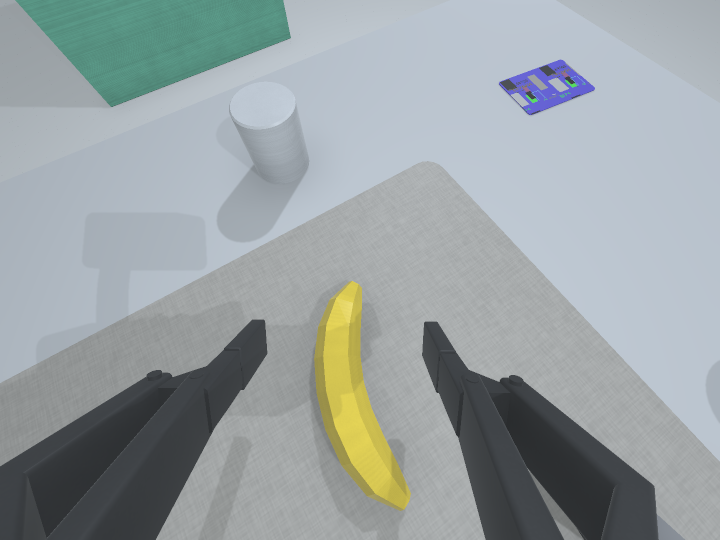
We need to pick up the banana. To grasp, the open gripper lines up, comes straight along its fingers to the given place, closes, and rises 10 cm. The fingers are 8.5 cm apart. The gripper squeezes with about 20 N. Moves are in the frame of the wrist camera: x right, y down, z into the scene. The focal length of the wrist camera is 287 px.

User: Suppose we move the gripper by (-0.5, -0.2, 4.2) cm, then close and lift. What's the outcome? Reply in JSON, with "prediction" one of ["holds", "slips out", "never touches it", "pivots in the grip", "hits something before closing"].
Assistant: {"prediction": "holds"}

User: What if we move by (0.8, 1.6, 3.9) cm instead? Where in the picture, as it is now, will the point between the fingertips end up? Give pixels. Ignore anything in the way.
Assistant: (358, 348)

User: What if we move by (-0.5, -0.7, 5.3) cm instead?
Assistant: (341, 310)

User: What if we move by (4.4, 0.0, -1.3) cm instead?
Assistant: (430, 344)

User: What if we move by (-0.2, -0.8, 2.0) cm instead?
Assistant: (342, 317)
